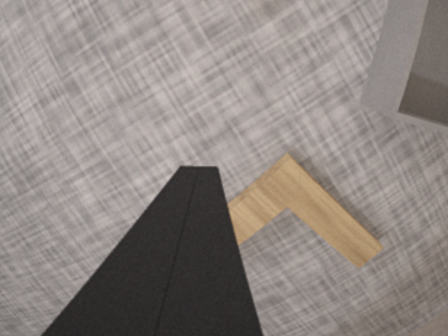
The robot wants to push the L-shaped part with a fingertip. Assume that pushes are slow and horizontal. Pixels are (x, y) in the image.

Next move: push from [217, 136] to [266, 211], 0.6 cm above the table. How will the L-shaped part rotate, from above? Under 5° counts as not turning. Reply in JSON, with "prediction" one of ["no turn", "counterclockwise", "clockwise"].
{"prediction": "counterclockwise"}

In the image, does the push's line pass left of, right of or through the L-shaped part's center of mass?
Left of it
